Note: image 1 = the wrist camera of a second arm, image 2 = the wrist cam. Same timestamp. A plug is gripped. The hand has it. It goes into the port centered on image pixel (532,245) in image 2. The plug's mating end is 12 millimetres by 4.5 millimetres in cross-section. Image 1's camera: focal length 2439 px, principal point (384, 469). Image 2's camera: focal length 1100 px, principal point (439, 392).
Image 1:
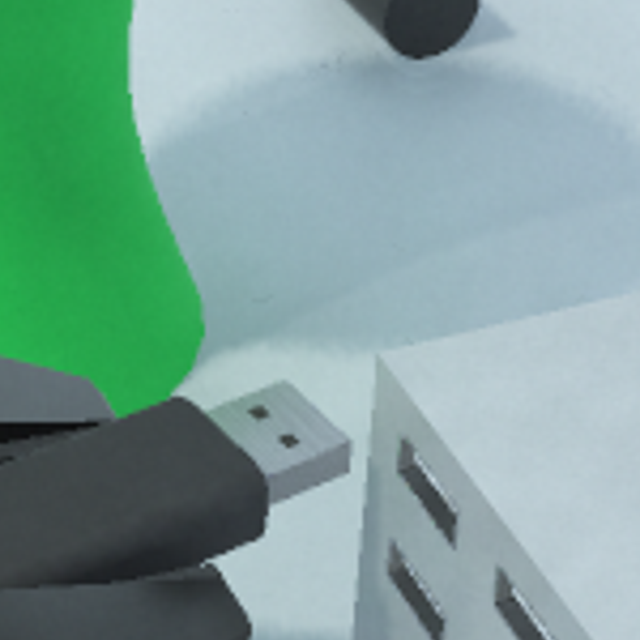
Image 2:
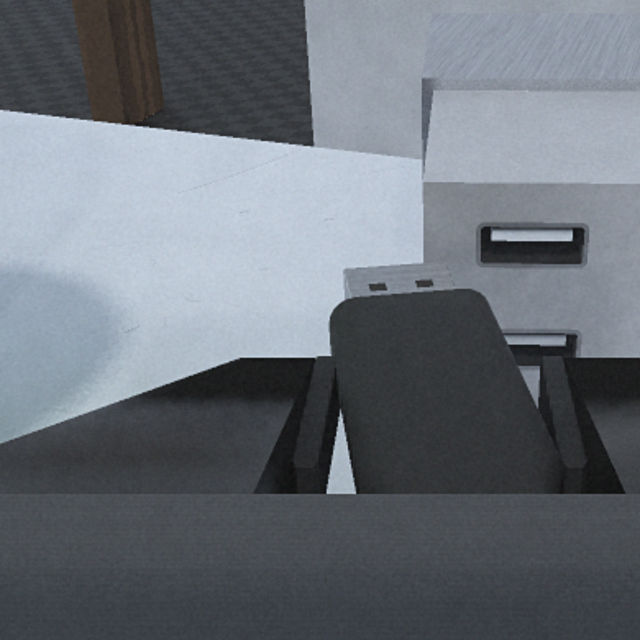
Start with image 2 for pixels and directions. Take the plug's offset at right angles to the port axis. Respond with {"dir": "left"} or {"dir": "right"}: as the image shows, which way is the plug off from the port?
{"dir": "left"}

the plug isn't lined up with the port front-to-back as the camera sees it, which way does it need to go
forward, toward the camera

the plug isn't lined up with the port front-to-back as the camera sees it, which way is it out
back, away from the camera

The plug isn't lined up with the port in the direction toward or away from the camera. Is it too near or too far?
Too far

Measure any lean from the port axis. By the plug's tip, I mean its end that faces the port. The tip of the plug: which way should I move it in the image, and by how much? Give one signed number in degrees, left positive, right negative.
-12°
